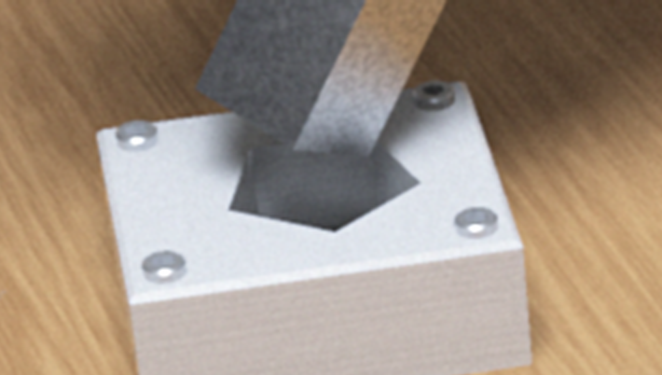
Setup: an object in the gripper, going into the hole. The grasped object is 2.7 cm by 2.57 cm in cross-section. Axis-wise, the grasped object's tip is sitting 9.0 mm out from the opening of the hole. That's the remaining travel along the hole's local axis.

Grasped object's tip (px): [277, 111]
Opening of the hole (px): [320, 181]
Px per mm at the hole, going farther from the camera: 3.6
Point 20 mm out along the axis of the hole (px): [307, 57]
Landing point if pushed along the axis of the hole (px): [284, 166]
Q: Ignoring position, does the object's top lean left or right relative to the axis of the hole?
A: Right
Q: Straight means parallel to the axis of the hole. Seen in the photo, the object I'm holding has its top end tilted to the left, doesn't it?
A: No
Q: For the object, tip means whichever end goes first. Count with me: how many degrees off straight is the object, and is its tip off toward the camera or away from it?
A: 10.7 degrees, toward the camera.
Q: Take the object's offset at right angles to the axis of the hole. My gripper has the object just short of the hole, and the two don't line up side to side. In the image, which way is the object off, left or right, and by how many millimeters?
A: Left, 4.9 mm
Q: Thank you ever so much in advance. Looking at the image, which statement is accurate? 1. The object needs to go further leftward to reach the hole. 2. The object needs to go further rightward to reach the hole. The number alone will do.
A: 2
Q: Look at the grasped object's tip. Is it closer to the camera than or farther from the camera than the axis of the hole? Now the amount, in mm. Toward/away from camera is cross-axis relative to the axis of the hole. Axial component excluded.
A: Farther, 5.2 mm
